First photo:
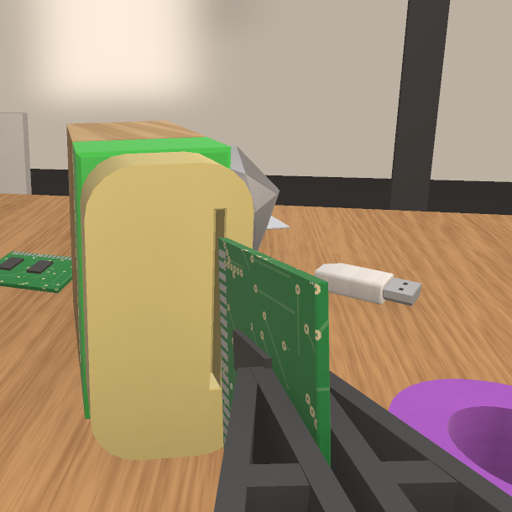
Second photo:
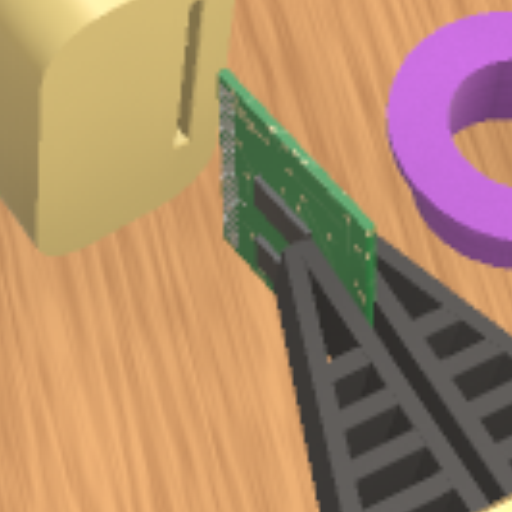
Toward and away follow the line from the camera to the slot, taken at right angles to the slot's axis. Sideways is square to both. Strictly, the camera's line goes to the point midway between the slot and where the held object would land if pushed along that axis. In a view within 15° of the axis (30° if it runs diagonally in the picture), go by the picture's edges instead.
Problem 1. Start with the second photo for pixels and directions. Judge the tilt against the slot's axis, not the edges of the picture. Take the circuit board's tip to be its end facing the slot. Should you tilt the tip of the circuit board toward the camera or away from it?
toward
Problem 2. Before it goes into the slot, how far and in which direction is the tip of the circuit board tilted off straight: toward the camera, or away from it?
9° away from the camera
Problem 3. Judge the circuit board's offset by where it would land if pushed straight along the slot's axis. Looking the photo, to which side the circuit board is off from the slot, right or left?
Left
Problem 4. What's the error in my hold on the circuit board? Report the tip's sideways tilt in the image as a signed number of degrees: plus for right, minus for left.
-4°
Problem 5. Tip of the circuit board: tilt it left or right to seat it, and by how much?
Right by 4°
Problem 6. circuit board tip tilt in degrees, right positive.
-4
